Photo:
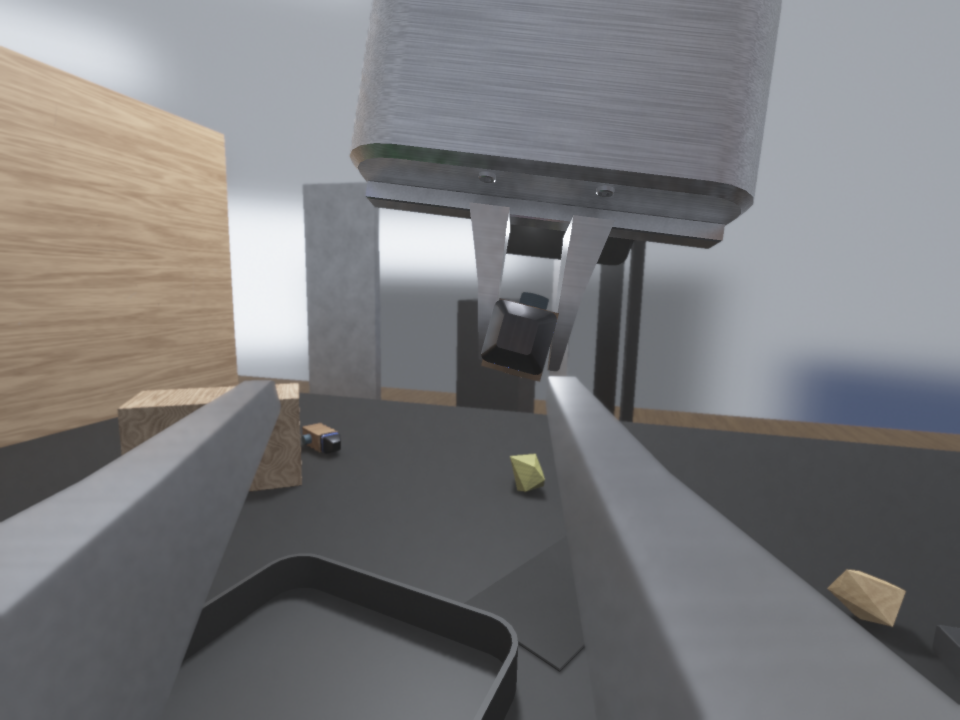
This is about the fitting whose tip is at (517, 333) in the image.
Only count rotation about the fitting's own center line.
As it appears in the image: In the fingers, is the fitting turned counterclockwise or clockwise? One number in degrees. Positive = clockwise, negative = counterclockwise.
7

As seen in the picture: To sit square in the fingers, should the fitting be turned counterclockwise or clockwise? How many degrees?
7 degrees counterclockwise

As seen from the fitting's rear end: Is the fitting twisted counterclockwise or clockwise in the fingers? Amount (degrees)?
7 degrees counterclockwise

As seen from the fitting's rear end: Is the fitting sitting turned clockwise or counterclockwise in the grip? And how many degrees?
7 degrees counterclockwise
